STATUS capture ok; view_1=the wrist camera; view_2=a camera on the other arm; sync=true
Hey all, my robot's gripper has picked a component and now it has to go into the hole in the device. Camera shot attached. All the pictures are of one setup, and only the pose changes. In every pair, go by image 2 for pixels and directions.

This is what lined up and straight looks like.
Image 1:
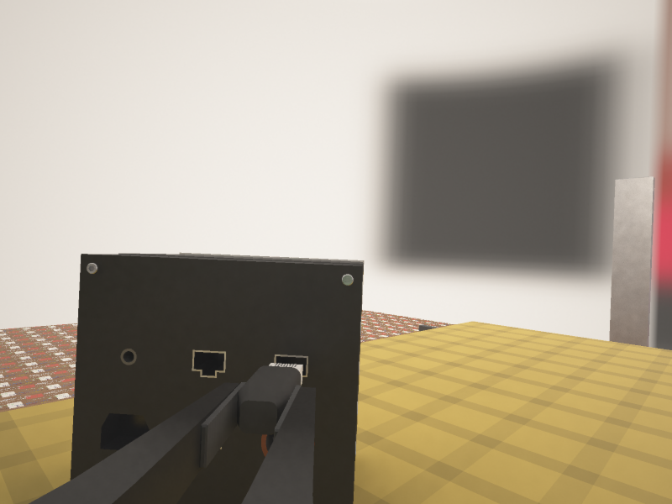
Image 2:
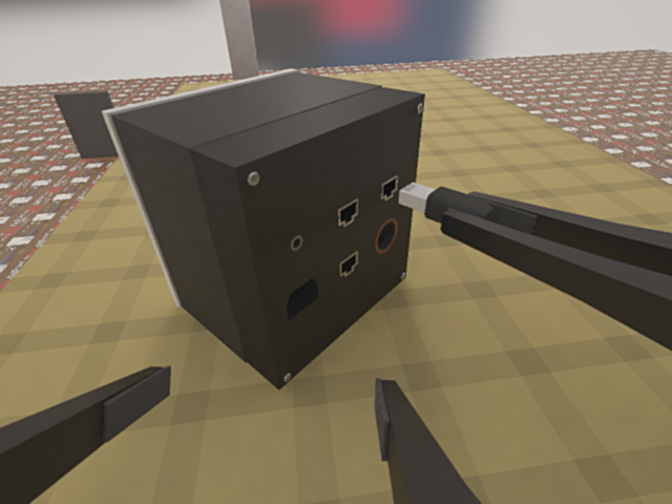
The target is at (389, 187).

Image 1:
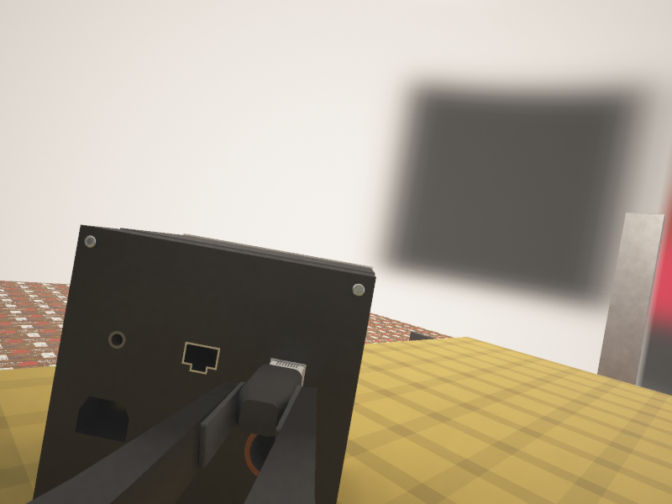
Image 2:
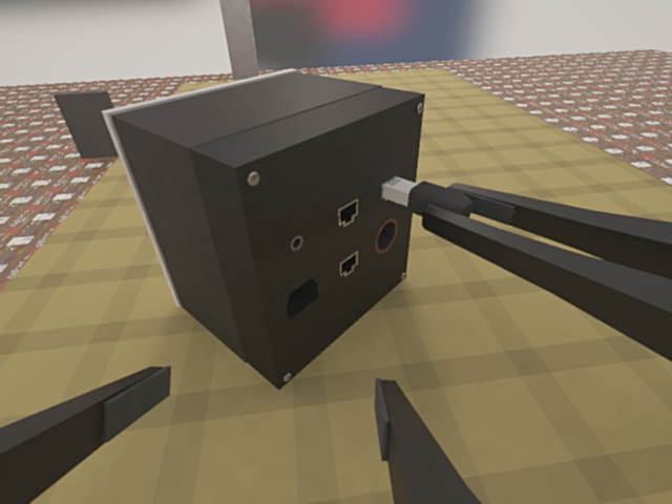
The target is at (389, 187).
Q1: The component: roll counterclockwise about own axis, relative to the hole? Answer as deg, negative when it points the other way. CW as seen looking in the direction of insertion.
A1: 0

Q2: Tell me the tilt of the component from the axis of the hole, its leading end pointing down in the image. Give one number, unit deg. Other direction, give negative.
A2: 0

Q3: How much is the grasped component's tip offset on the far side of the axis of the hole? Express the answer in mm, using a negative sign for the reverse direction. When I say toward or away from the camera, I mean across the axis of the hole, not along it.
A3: 0

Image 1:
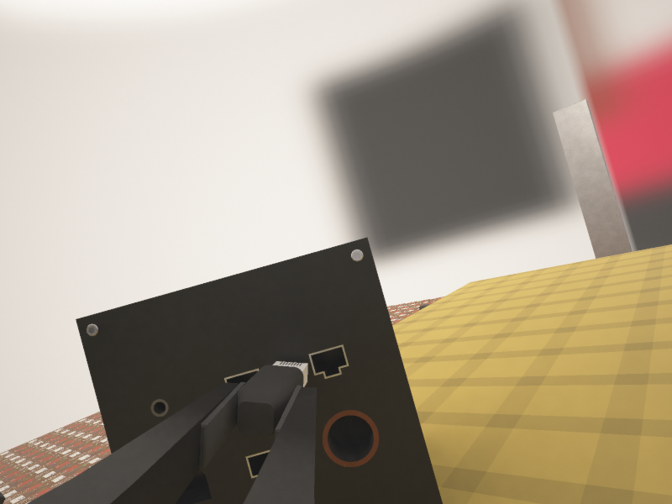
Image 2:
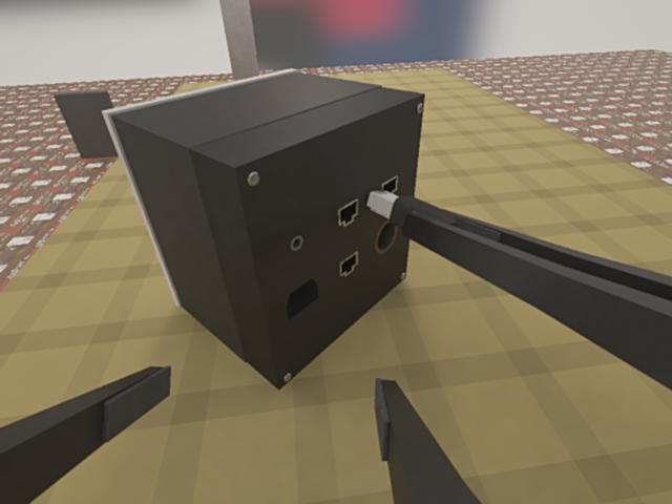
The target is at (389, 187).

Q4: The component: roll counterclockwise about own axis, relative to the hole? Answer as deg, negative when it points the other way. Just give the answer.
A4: -18

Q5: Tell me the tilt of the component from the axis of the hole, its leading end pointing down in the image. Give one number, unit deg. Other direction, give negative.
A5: -4

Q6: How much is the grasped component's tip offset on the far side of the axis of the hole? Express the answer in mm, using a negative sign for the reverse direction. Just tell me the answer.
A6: -12

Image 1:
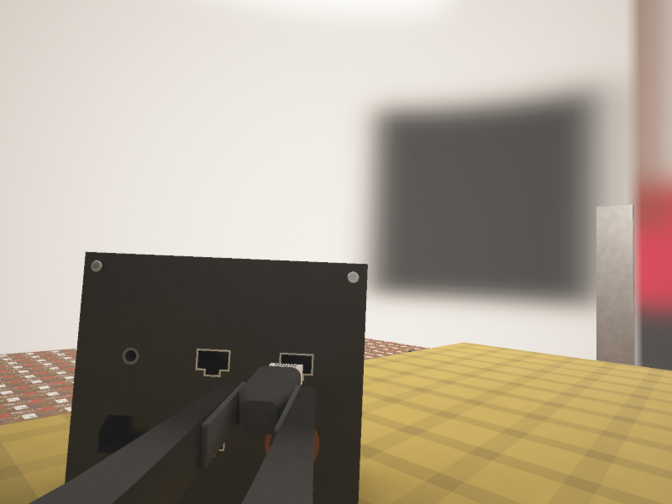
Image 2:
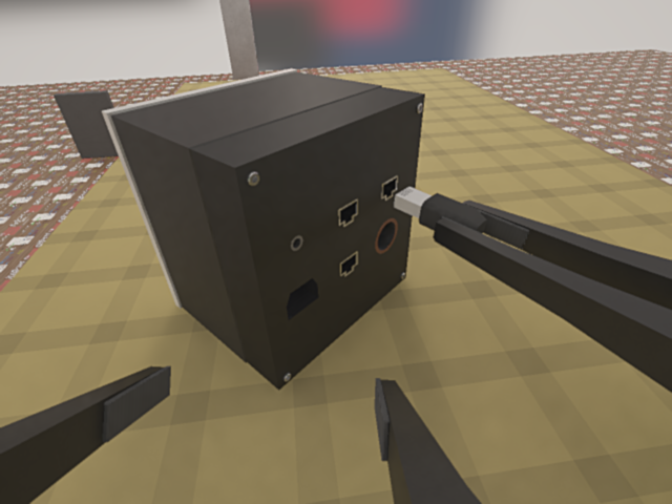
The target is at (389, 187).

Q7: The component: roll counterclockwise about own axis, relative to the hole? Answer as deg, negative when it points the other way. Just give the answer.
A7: 0

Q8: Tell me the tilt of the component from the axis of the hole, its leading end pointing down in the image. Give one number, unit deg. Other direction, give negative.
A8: -4

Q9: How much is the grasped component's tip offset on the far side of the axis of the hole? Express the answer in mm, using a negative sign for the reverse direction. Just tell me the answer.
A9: -1
